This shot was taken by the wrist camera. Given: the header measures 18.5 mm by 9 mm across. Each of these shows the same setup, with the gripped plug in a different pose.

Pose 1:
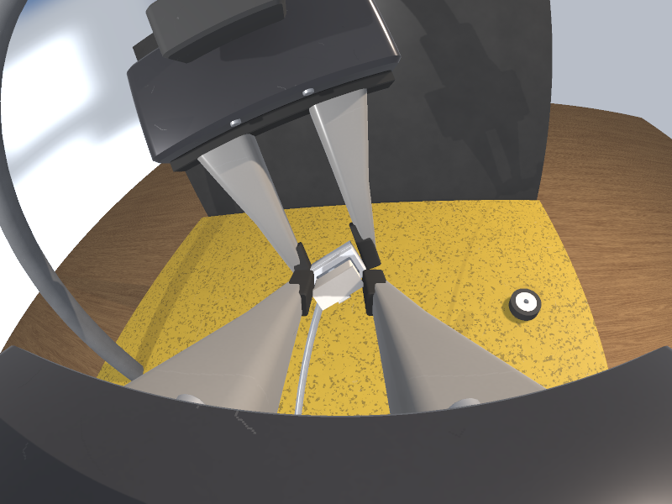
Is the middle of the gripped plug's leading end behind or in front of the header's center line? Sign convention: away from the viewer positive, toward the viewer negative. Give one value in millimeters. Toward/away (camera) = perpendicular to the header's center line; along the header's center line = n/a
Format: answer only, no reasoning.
0
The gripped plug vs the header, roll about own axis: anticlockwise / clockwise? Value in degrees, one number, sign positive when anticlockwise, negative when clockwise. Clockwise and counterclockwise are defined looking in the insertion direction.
0
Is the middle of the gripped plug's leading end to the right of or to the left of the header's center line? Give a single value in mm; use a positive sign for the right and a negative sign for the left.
0
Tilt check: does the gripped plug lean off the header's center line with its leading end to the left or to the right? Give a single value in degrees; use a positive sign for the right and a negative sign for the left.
0
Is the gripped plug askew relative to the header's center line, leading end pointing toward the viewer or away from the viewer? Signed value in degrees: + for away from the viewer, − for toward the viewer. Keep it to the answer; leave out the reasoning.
0
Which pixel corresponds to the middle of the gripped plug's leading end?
(337, 277)
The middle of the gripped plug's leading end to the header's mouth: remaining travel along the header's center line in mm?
4 mm

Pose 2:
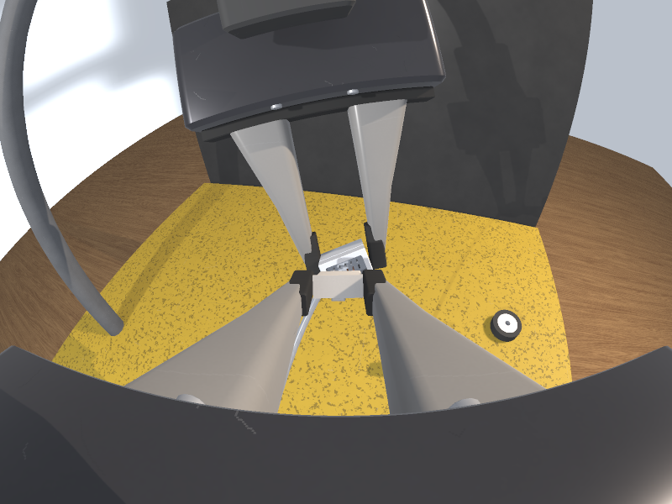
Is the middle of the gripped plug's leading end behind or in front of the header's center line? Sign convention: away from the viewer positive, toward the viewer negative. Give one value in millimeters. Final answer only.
1
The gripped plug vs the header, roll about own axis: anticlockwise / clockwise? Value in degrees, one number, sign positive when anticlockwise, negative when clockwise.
-20
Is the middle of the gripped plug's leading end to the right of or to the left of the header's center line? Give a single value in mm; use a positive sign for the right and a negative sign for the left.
-3
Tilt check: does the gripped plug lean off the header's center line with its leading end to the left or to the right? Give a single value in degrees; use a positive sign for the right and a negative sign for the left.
3
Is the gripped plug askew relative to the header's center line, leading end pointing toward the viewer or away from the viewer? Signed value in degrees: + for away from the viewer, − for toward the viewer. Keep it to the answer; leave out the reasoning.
10
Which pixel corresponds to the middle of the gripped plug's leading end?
(340, 280)
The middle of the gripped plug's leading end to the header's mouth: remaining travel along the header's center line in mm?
12 mm

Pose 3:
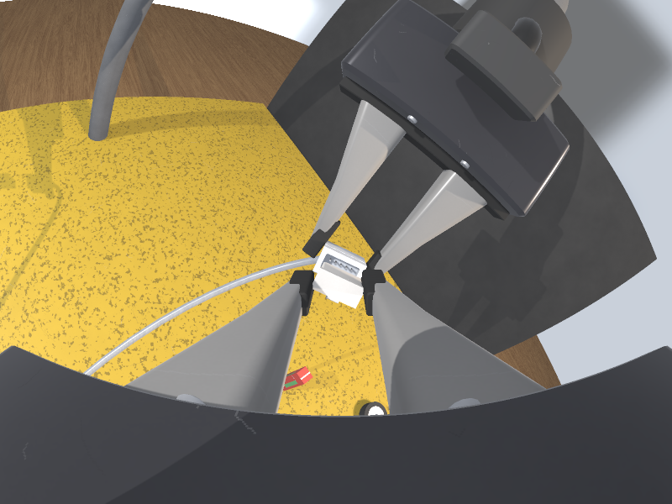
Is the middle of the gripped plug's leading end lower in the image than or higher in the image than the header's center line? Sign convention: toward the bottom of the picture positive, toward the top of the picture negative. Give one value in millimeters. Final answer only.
0
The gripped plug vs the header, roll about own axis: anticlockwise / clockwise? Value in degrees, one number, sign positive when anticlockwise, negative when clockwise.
0
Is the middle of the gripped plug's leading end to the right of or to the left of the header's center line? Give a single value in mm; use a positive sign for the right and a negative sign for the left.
0
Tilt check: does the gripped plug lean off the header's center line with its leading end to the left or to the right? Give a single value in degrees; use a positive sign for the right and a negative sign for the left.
0
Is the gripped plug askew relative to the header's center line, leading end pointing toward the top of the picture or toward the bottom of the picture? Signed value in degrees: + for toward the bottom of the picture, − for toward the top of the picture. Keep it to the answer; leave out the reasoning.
0
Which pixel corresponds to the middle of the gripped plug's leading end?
(338, 278)
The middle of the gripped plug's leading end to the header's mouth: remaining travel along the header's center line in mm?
Hard to tell when looking along the axis: probably 8 to 23 mm. A side view would settle it.
